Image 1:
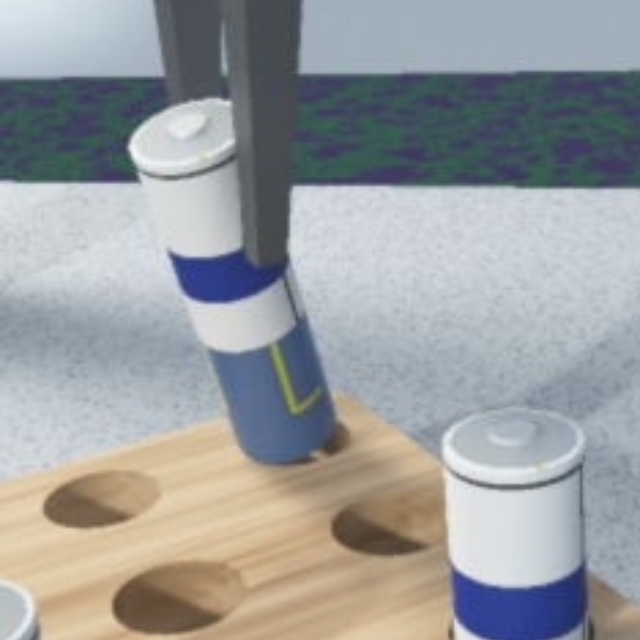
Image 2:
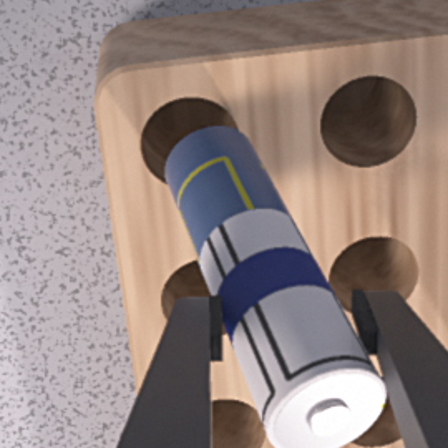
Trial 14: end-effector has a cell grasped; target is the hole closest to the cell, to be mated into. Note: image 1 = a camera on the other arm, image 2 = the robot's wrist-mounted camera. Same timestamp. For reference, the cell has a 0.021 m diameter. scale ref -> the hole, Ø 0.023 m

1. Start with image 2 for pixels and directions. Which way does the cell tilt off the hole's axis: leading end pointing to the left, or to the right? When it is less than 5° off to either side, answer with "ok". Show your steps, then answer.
Leading end at [209, 163]
50 mm back along its center line: [286, 325]
If it were straight, that would be at [233, 281]
The difference has a component of 45.1 px to the right
At about 5.63 px/mm, that's 45.1 / 5.63 = 8.0 mm
Its back end leans asin(8.0 / 50) = 9° that way, so its leading end points to the left
So: Left
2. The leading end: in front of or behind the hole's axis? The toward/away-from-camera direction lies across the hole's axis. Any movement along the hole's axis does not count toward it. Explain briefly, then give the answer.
Image 2: leading end at [209, 163], hole at [190, 143]
Image 1: leading end at [286, 428], hole at [295, 439]
Let g be the gap along the axis, d the offset away from image 2's camera, and s the offset to the right in image 2
s ≈ 3.4 mm
In image 2 it looks 5.1 mm out along the axis: 0.39 g + 0.92 d - 0.02 s = 5.1
In image 1 it looks 2.5 mm out along the axis: 0.9 g - 0.2 d - 0.4 s = 2.5
Solving: g = 5.1 mm, d = 3.5 mm
So: Behind
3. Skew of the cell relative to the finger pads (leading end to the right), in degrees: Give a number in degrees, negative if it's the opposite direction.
-15
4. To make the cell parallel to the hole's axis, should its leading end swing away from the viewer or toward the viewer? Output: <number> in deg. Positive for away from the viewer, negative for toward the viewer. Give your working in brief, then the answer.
If it were straight, the cell would be seen about 25° from end-on
It's seen about 41° from end-on
Its back end leans 41 - 25 = 16° away from the viewer, so its leading end points toward the viewer
So: +16
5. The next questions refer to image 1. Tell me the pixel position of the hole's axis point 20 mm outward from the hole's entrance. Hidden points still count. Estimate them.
[286, 351]
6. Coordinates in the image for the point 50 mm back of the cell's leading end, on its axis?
[220, 226]
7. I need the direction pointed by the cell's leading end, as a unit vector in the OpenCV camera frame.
[0.19, 0.76, 0.63]
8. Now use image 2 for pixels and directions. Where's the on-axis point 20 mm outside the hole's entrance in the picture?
[196, 181]
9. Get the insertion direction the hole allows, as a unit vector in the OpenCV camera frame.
[-0.11, -0.34, 0.93]
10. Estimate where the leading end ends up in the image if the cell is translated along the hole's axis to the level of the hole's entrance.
[207, 154]
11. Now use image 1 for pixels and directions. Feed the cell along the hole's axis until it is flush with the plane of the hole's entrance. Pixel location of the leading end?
[289, 450]
